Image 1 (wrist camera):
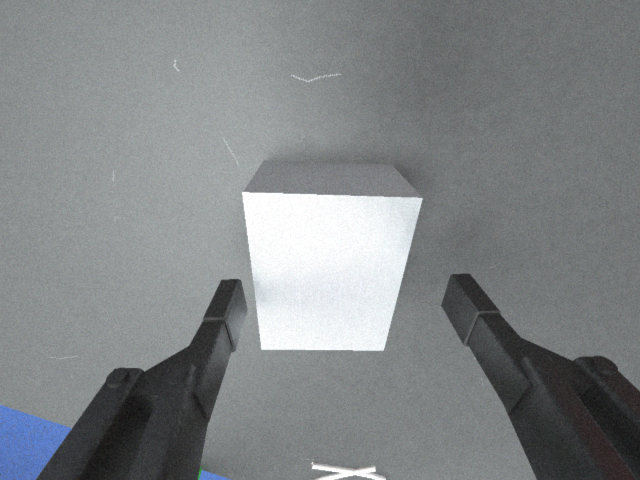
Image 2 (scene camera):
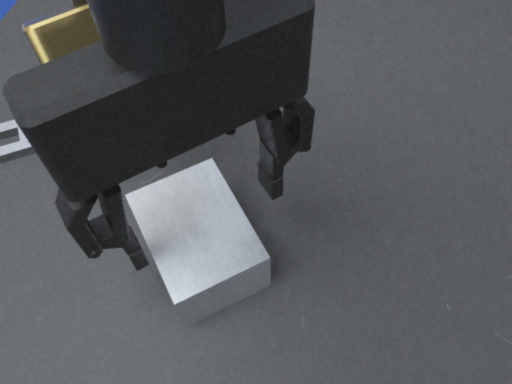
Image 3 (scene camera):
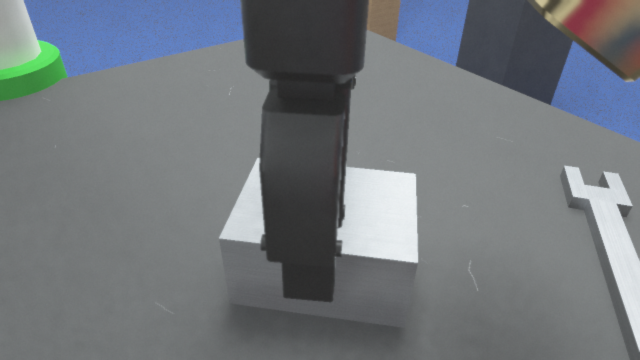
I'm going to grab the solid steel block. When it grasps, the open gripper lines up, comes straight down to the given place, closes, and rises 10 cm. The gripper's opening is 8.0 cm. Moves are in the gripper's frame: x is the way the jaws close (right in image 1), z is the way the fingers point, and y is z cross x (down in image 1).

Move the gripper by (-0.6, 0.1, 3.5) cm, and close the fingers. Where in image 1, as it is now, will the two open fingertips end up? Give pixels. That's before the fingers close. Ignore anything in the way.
(248, 250) and (403, 246)

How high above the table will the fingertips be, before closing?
0.7 cm

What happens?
It's held firmly, and lifts cleanly.

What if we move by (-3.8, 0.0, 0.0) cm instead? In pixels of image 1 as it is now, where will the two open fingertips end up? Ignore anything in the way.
(148, 297) and (349, 292)

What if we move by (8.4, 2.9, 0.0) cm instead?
(438, 338) and (612, 333)

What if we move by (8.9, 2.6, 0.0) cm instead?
(451, 332) and (627, 328)
